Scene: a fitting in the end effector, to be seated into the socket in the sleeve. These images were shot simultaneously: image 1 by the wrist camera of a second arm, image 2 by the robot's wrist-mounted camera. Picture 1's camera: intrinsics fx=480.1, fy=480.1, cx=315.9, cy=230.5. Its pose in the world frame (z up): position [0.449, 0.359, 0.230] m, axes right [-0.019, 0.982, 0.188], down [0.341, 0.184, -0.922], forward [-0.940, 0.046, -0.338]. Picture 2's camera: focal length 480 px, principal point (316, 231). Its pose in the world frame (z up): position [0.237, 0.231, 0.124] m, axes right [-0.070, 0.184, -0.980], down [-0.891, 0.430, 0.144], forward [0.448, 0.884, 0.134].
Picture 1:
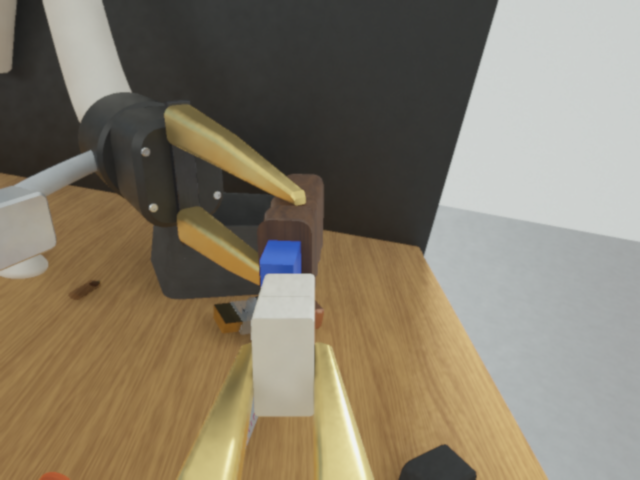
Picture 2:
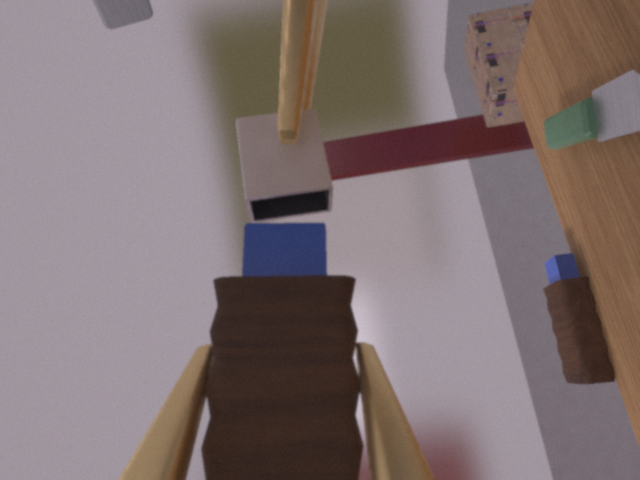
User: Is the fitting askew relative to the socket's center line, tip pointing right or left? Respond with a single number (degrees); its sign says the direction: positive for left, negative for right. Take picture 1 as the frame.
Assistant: +3
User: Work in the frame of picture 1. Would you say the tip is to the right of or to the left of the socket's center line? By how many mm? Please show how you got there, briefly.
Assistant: Tip at (277, 294), socket at (290, 315)
Gap along the axis ≈ 11.1 mm
Pushed straight in, it lands at (275, 307)
Its miss has a component of 16.3 px left
Scale that way ≈ 3.16 px/mm
Offset = 16.3 / 3.16 = 5.2 mm
Final answer: 5.2 mm left
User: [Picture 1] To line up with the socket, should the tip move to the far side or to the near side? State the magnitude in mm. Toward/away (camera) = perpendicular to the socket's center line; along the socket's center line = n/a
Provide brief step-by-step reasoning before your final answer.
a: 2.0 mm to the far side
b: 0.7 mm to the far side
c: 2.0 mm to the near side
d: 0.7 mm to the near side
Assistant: Picture 1: tip at (277, 294), socket at (290, 315)
Picture 2: tip at (286, 230), socket at (290, 205)
Let g be the gap along the axis, d the offset away from picture 1's camera, and s the offset to the right in picture 1
s ≈ -5.1 mm
In picture 1 it looks 6.5 mm out along the axis: 0.41 g - 0.91 d - 0.04 s = 6.5
In picture 2 it looks 7.0 mm out along the axis: 0.86 g - 0.07 d + 0.51 s = 7.0
Solving: g = 11.0 mm, d = -2.0 mm
Final answer: a
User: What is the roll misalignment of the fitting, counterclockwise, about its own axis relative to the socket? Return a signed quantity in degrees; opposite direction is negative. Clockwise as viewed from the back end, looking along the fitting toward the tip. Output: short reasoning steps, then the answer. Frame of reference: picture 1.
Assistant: Across its tip, its midline runs from (261, 293) to (294, 295)
Matched to the socket, that would run from (261, 293) to (294, 294)
So it's rolled about 1° counterclockwise
Final answer: +1
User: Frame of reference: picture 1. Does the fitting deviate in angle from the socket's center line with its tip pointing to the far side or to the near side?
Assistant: Far side
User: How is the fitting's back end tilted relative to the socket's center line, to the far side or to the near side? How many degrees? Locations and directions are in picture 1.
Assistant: 10° to the near side
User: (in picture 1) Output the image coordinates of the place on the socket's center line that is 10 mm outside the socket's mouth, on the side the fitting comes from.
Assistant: (291, 302)
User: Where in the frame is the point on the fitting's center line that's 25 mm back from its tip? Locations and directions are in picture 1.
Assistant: (288, 261)
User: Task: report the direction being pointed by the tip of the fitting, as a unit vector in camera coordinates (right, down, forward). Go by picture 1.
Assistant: [-0.09, 0.39, -0.92]
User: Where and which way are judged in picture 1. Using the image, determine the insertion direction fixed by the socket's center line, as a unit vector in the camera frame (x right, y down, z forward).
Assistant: [0.00, 0.24, -0.97]
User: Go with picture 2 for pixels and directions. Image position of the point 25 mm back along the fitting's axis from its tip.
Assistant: (285, 311)
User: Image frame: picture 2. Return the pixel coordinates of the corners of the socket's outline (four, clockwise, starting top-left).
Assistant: (249, 200), (329, 189), (328, 210), (254, 221)
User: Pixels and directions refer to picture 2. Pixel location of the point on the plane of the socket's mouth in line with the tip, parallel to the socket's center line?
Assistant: (281, 199)
